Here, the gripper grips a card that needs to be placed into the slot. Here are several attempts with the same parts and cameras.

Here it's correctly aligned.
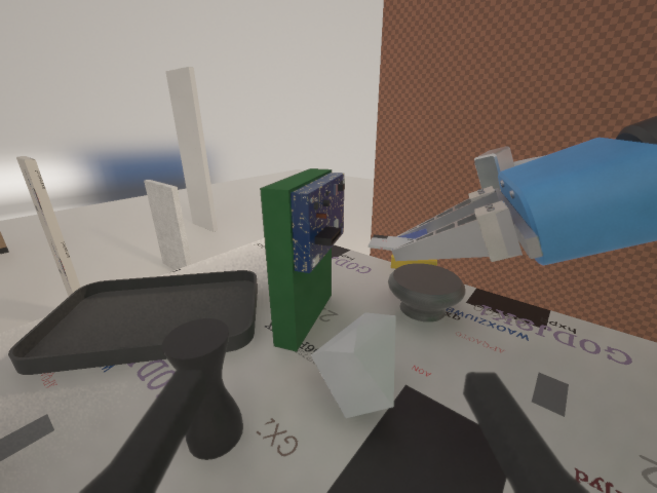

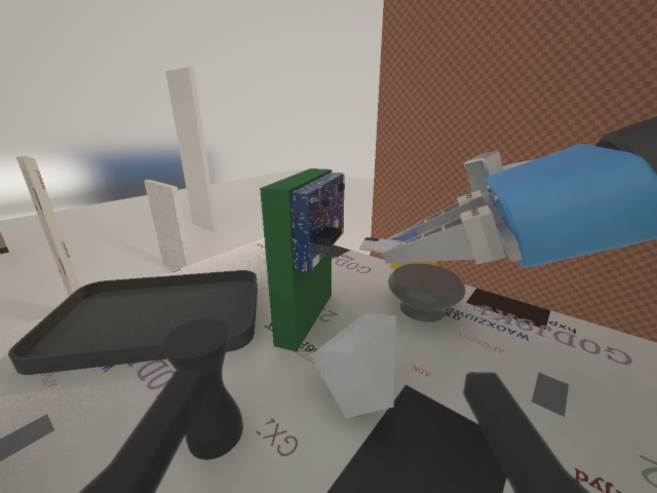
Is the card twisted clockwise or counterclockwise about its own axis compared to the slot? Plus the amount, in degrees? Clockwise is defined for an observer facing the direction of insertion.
0 degrees
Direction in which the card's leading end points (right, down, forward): [-0.95, -0.12, 0.29]

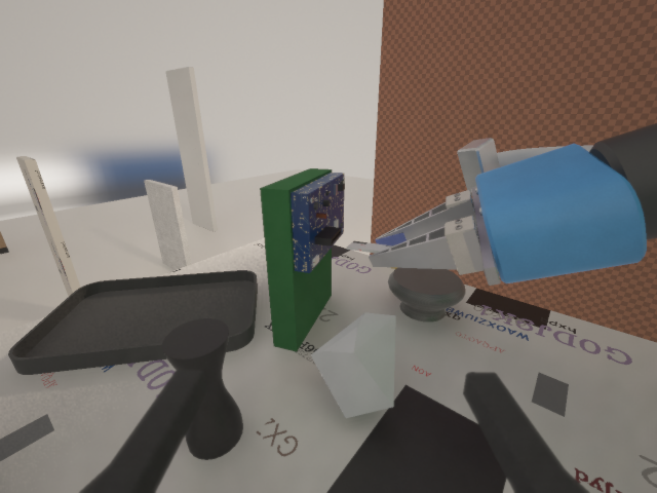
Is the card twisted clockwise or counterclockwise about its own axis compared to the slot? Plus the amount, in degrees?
10 degrees clockwise
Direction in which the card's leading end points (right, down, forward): [-0.95, -0.13, 0.29]

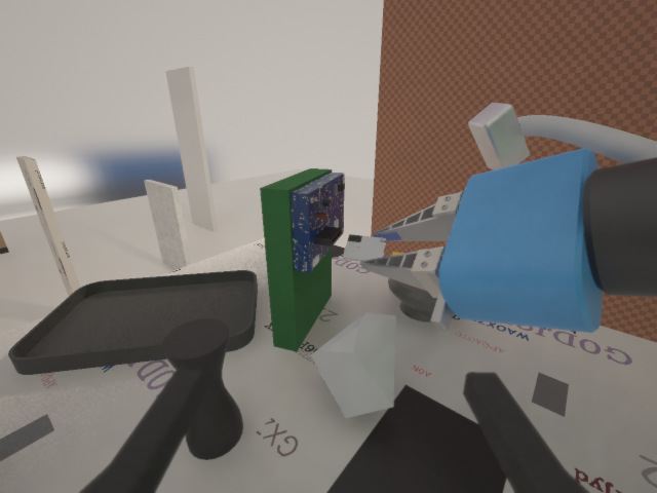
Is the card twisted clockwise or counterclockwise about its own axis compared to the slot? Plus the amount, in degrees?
33 degrees counterclockwise
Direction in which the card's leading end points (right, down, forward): [-0.95, -0.12, 0.29]

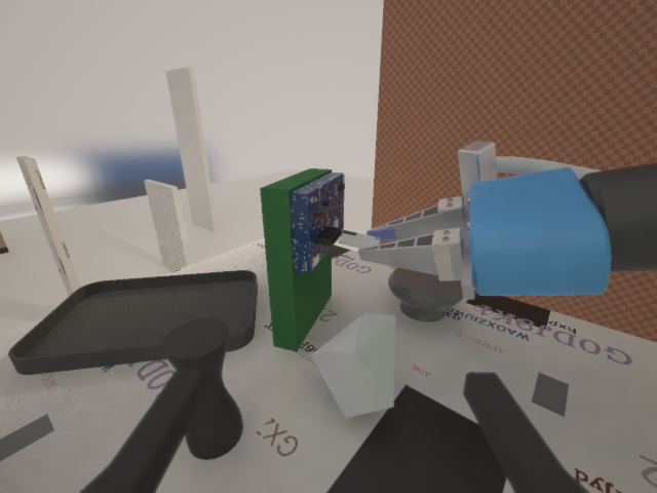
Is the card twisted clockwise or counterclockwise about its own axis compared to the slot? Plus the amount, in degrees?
2 degrees counterclockwise
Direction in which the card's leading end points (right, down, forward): [-0.96, -0.22, 0.15]
